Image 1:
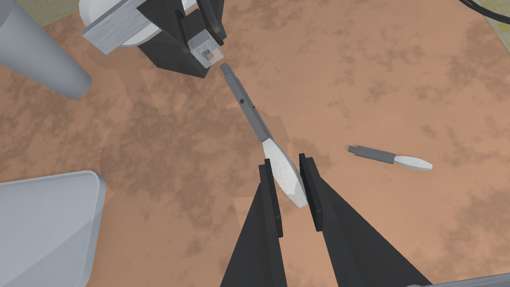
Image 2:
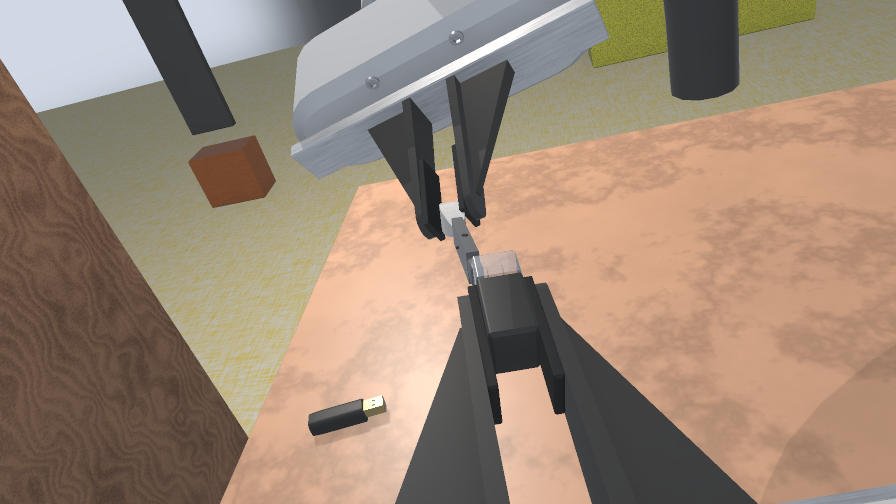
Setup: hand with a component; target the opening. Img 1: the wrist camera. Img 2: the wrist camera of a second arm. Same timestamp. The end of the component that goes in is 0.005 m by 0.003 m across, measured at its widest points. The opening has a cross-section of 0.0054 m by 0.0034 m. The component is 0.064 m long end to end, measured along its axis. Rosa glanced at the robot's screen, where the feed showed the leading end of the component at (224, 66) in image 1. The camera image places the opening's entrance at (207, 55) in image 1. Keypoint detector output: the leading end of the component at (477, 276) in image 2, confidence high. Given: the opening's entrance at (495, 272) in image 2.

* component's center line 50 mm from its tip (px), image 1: (284, 170)
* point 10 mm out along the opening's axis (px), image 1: (213, 70)
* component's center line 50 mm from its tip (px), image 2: (452, 218)
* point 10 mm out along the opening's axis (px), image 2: (488, 245)
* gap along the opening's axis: 5.5 mm
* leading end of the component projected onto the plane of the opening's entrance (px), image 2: (481, 292)
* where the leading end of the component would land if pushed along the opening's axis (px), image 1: (221, 58)

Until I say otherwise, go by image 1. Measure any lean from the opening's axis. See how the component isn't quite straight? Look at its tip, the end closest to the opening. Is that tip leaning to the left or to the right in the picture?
Left

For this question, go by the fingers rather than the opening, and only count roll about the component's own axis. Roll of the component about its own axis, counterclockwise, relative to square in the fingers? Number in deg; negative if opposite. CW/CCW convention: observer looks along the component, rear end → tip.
+22

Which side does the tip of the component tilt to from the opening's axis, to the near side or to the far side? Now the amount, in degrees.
near side, 17 degrees

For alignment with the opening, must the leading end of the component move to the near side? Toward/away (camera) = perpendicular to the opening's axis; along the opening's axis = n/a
yes

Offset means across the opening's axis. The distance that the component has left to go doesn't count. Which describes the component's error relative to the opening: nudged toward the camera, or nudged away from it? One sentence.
It's nudged away from the camera.

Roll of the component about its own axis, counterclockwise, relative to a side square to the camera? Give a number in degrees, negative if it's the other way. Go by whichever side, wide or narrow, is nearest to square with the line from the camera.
+13

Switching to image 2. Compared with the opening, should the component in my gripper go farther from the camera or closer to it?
It should go closer to the camera.
